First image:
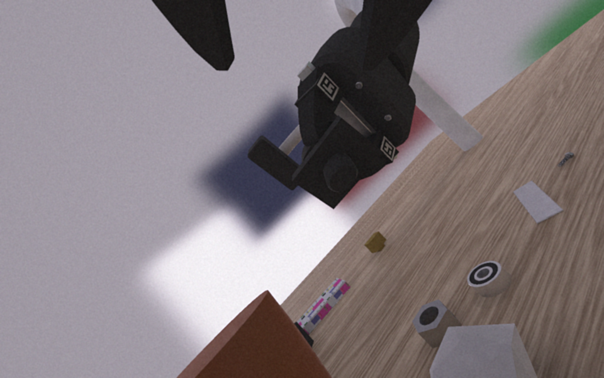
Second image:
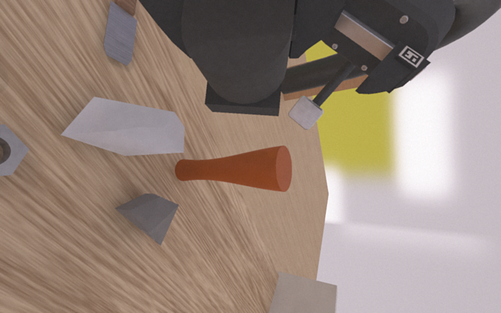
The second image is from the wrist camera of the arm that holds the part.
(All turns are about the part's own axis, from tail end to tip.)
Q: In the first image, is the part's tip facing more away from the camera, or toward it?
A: Toward
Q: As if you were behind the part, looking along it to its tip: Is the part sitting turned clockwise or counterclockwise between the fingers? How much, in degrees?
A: Clockwise, 5°
